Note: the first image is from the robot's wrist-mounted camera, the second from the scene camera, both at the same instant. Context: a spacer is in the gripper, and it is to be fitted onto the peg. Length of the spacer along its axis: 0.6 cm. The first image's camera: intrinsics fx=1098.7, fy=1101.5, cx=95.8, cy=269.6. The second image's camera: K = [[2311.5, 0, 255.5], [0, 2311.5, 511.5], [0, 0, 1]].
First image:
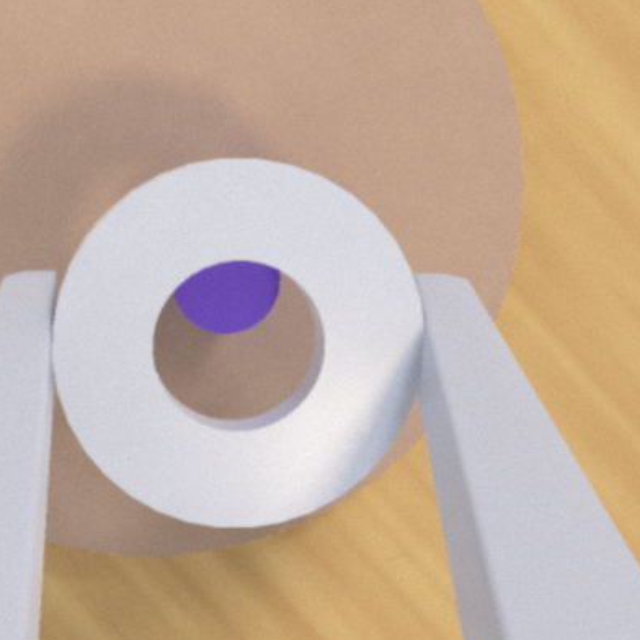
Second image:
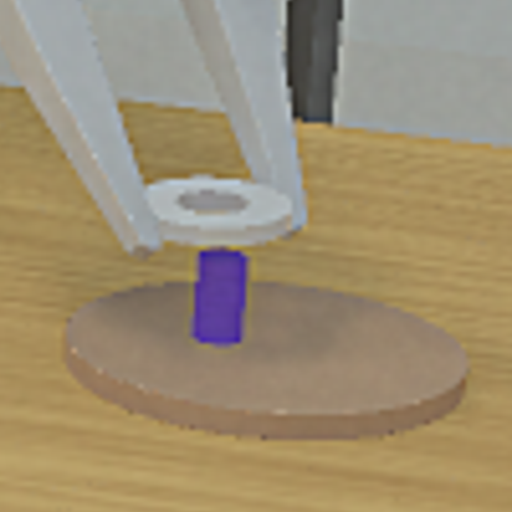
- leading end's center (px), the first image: (232,338)
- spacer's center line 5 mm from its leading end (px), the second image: (212,203)
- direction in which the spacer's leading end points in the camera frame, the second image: [-0.05, 0.90, 0.43]
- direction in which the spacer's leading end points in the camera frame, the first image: [-0.02, -0.11, 0.99]
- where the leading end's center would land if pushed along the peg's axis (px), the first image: (226,326)
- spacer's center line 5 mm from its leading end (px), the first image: (238,345)

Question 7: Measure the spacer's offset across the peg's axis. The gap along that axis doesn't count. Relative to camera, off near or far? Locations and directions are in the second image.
Far
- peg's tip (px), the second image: (223,256)
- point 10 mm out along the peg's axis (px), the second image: (226,221)

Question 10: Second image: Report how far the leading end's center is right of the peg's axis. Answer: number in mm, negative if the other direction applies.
-4.0

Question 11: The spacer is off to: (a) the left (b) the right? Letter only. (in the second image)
a
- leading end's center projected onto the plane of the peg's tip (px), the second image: (209,250)
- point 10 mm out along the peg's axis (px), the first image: (232,291)
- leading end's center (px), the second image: (211,221)
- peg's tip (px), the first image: (225,280)

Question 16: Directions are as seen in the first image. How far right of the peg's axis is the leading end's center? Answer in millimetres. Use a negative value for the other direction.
0.2
